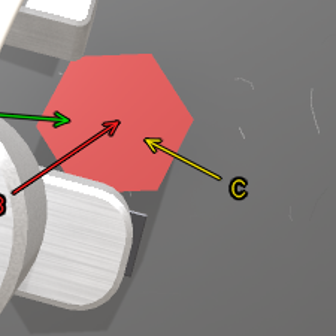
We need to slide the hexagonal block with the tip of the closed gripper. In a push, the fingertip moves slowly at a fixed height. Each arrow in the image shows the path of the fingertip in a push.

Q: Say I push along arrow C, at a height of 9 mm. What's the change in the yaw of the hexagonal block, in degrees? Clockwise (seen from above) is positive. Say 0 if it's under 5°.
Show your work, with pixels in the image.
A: The push goes from (219, 178) to (146, 140).
In the image, it goes mostly left.
The center of mass is at (115, 123).
The push's line passes through the center of mass.
Pushing left, through the center of mass, slides it with almost no turn.
Answer: 0
